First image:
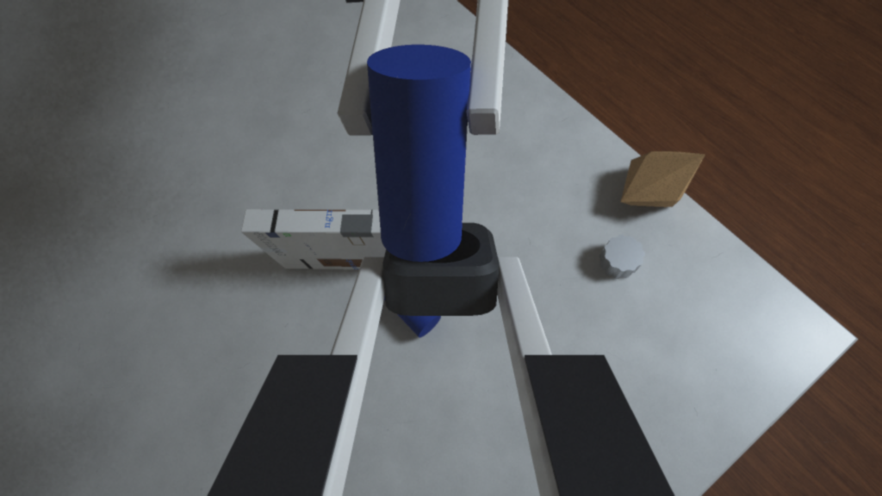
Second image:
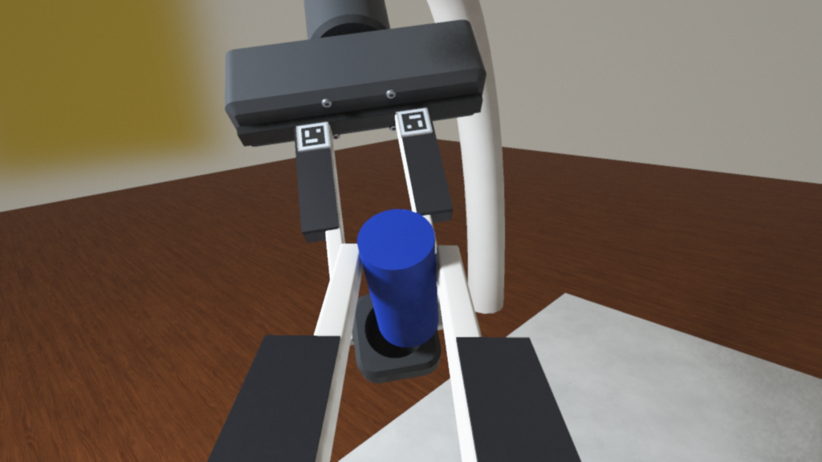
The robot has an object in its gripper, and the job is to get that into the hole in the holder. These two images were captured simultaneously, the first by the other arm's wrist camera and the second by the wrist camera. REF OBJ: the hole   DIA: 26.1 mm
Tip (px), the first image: x=421, y=235
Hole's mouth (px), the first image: x=439, y=243
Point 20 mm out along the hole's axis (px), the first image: x=439, y=184
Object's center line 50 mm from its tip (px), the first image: x=419, y=77
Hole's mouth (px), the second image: x=395, y=326
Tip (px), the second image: x=408, y=319
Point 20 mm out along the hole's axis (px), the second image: x=393, y=312
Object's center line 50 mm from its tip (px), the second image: x=397, y=245
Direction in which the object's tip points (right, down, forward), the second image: [0.07, 0.64, 0.77]
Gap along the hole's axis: 4 mm
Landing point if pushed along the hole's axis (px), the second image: x=408, y=321
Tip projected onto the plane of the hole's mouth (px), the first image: x=421, y=245

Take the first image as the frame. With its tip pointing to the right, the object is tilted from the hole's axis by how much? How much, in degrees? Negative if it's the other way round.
-1

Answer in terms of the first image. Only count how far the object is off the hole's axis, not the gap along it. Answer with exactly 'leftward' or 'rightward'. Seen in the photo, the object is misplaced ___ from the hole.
leftward

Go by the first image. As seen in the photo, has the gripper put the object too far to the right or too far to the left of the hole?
It has put it too far to the left.

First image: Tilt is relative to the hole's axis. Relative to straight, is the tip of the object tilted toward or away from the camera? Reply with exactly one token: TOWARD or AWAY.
AWAY

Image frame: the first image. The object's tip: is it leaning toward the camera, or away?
away
